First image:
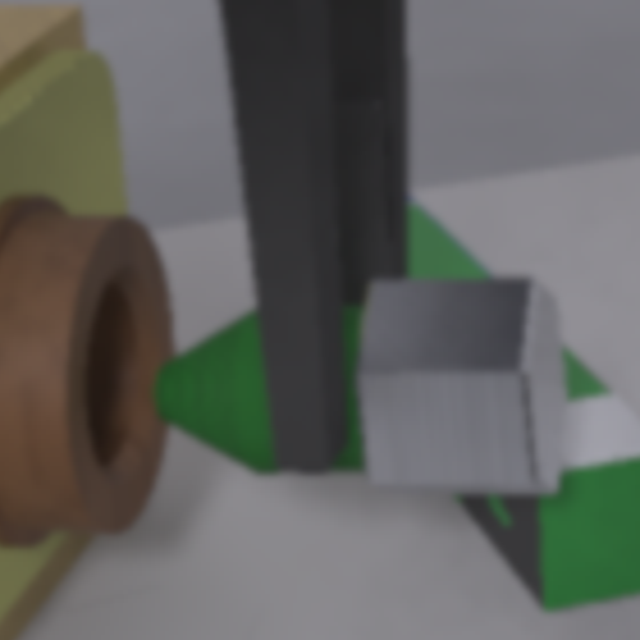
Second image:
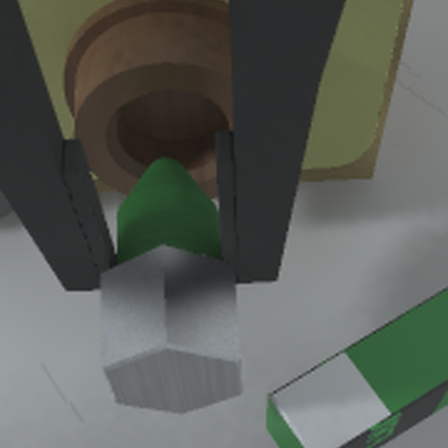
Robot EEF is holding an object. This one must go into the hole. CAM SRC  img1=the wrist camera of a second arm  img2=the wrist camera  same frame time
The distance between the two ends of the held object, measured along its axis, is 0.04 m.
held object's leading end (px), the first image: (162,392)
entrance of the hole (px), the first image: (123,375)
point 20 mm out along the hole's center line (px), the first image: (308,382)
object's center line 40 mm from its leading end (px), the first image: (545,386)
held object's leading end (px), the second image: (166,170)
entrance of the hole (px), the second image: (173,142)
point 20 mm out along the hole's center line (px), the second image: (175,244)
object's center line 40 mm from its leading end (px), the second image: (175,382)
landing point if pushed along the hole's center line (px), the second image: (165,147)
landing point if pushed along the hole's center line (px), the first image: (120,390)
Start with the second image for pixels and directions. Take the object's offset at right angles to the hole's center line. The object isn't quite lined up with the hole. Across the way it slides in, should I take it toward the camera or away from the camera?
toward
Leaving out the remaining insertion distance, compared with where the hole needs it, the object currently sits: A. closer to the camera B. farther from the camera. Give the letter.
B
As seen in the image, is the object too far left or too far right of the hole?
Too far left
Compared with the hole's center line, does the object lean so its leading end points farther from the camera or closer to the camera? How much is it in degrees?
farther, 3°
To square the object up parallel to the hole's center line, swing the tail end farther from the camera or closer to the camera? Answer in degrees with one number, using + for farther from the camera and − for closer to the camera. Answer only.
3
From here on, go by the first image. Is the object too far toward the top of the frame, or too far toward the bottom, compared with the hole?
Too far toward the bottom
